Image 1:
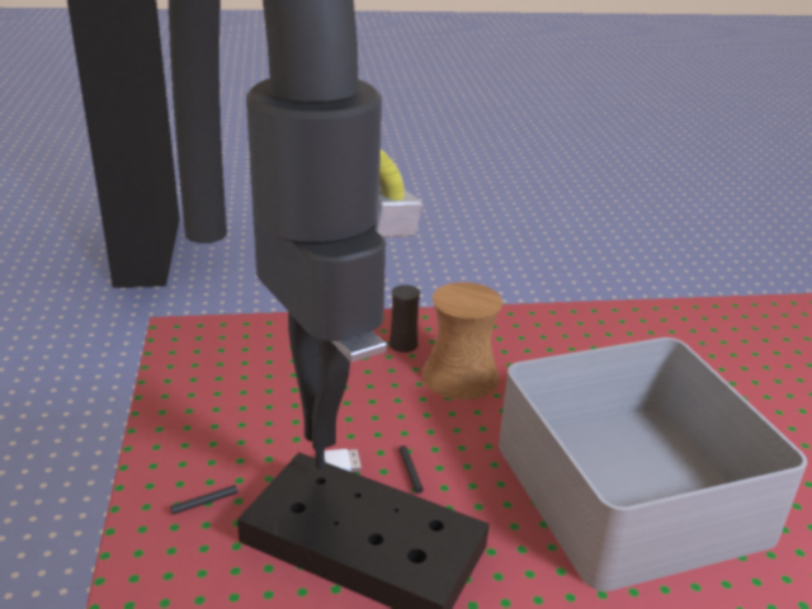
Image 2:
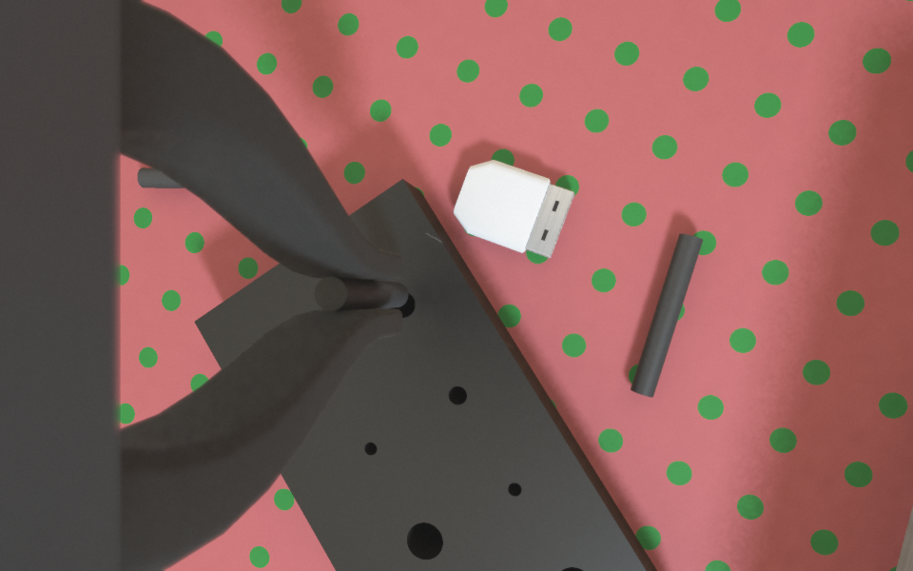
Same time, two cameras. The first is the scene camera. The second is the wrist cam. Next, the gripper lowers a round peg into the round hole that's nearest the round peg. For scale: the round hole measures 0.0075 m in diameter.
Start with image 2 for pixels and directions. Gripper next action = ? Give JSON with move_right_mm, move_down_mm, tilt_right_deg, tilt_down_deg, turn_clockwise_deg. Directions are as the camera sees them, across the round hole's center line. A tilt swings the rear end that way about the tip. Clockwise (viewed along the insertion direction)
{"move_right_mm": -1.3, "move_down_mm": 2.8, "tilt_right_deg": 0, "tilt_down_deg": 0, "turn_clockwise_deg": 0}
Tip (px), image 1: [320, 466]
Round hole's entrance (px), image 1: [320, 481]
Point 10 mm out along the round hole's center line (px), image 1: [320, 470]
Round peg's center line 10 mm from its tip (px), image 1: [320, 455]
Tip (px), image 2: [395, 294]
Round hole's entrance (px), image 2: [402, 304]
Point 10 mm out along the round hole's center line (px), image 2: [392, 305]
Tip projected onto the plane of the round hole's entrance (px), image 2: [406, 294]
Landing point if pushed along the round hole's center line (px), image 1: [320, 478]
